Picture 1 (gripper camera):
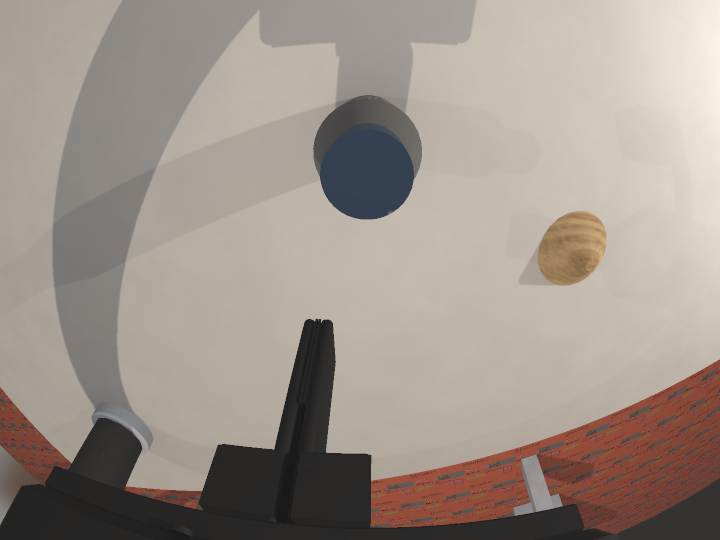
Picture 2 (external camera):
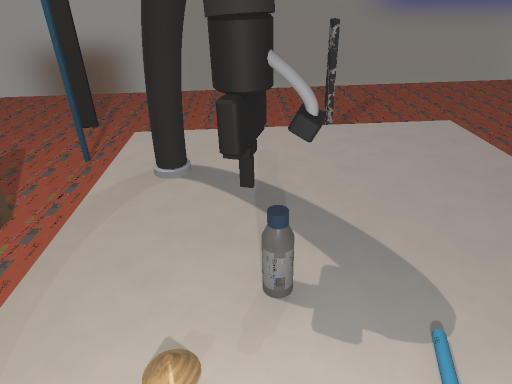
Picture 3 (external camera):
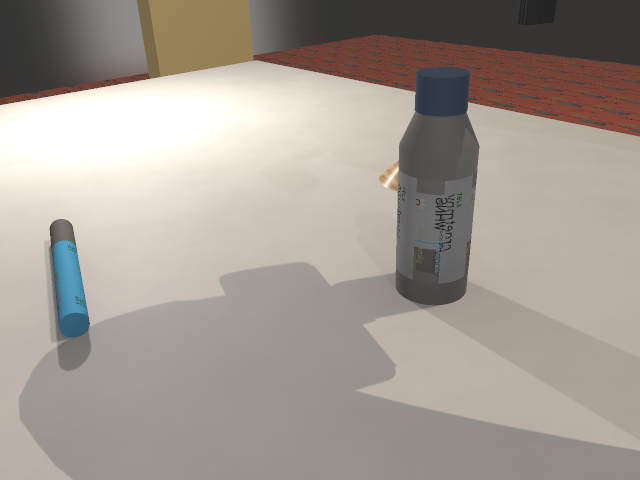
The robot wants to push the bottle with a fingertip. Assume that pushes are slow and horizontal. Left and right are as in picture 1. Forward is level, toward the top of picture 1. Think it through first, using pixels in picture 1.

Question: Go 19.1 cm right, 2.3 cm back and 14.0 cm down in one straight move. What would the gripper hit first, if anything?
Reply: Path of the gripper's tip: (320, 342) to (598, 241)
Height above the table: 15.3 cm to 1.3 cm
After 21.9 cm, a finger hits the cone at (589, 255).
Answer: The cone
